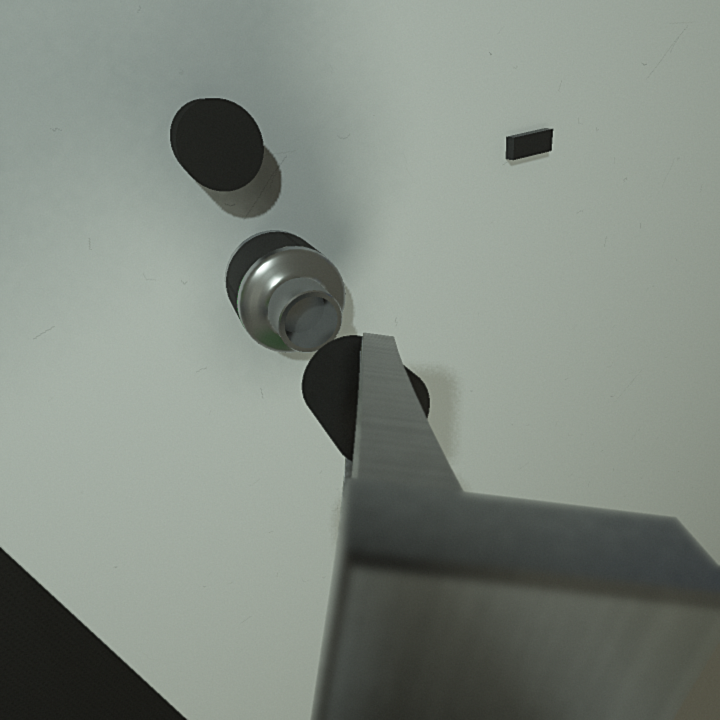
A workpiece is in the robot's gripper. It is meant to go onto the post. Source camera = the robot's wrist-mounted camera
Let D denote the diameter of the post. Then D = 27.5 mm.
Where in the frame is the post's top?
(311, 322)

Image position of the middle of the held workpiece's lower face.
(345, 378)

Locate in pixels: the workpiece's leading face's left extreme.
(301, 389)

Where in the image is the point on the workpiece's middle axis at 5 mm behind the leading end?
(351, 385)

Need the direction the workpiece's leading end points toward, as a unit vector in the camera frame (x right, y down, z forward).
[-0.43, -0.39, 0.82]

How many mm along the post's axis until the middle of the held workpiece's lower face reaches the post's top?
39.0 mm

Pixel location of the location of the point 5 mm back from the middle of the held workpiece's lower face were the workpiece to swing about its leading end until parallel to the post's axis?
(351, 385)

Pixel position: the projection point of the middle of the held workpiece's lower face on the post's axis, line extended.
(348, 366)

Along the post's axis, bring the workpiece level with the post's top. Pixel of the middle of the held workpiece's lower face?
(310, 334)

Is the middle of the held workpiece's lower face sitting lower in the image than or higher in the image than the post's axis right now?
Lower

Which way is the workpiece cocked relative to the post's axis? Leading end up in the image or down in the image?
Down

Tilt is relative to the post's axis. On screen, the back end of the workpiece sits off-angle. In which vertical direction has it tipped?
Up

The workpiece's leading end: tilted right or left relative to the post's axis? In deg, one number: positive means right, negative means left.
-2

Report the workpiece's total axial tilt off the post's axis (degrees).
3 degrees
